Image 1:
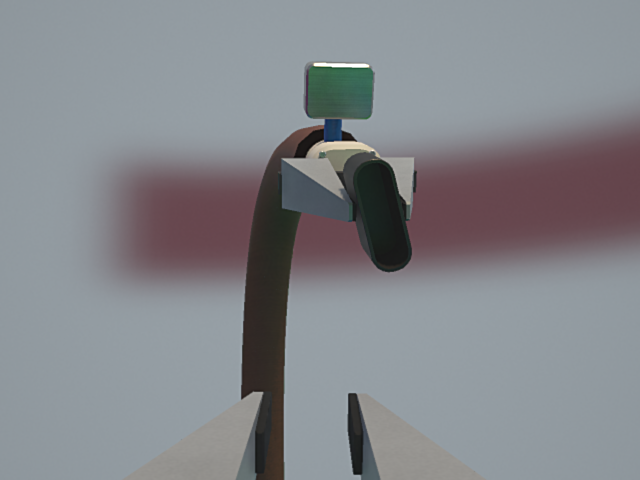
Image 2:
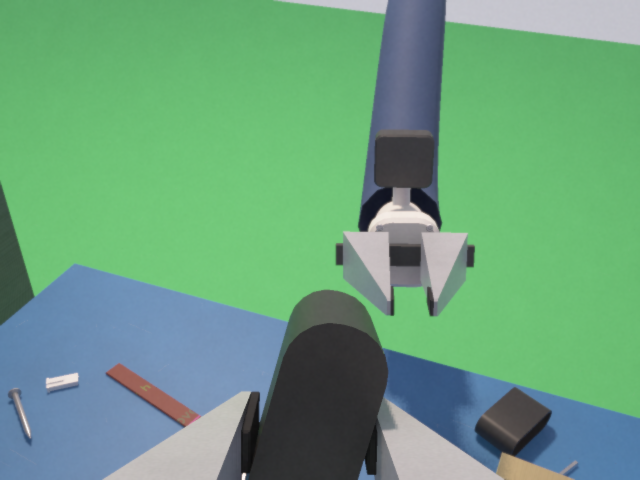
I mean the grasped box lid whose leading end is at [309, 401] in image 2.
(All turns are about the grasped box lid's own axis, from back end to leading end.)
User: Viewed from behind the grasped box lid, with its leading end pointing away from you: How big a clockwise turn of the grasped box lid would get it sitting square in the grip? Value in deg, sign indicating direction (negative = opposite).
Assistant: -15
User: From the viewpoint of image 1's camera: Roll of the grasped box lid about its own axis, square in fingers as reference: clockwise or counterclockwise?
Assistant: counterclockwise
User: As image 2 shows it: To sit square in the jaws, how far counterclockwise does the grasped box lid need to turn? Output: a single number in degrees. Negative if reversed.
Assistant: +15
